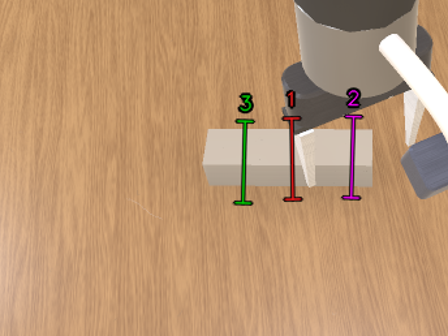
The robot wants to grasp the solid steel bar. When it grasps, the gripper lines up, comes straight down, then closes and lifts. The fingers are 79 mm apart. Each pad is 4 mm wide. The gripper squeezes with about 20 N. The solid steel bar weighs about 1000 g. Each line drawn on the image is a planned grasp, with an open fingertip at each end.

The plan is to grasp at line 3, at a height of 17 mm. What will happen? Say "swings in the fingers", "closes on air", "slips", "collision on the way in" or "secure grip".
swings in the fingers
